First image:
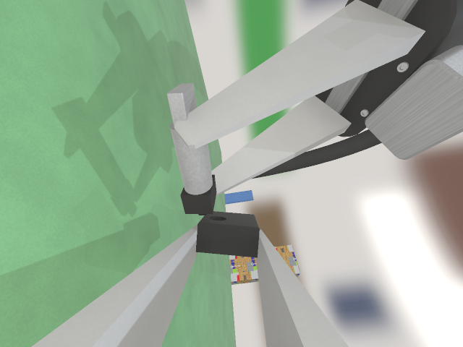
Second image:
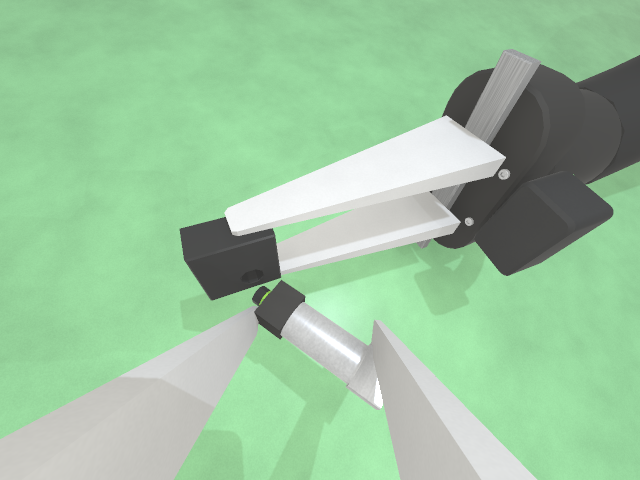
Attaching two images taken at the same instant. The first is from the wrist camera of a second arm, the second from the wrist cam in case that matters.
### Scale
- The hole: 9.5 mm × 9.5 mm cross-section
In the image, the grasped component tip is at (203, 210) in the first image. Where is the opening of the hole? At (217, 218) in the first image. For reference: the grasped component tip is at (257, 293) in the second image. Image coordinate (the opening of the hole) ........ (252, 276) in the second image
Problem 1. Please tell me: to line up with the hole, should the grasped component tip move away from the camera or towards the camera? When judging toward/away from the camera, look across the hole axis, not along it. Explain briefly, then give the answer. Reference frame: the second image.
The second image: leading end at (257, 293), hole at (252, 276)
The first image: leading end at (203, 210), hole at (217, 218)
Let g be the gap along the axis, d the offset away from the second image's camera, and s the offset to the right in the second image
s ≈ 0.1 mm
In the second image it looks 8.0 mm out along the axis: 0.85 g + 0.53 d = 8.0
In the first image it looks -9.0 mm across the axis (right is positive): -1.0 d - 0.1 s = -9.0
Solving: g = 3.8 mm, d = 9.0 mm
Answer: towards

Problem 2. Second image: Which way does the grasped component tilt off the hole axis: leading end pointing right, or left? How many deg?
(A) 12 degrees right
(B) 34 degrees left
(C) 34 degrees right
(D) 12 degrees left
B

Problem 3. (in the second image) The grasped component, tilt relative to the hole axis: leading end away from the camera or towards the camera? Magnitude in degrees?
5 degrees towards
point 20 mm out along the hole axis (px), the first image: (220, 184)
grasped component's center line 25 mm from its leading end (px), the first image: (197, 176)
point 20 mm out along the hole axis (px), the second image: (265, 317)
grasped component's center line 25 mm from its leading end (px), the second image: (302, 325)
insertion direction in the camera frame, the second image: [-0.38, -0.75, 0.53]
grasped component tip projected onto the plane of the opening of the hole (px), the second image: (255, 286)
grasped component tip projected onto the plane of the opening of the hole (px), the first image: (202, 217)
